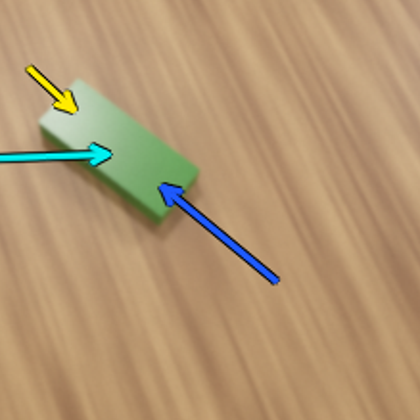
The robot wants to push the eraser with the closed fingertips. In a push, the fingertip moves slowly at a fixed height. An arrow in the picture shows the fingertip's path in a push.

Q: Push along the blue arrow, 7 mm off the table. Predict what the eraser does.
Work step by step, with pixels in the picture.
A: The push goes from [275, 280] to [163, 187].
In the picture, it goes mostly left.
The center of mass is at [118, 151].
The push's line passes through the center of mass.
Pushing left, through the center of mass, slides it with almost no turn.
Answer: It slides along with almost no turn.
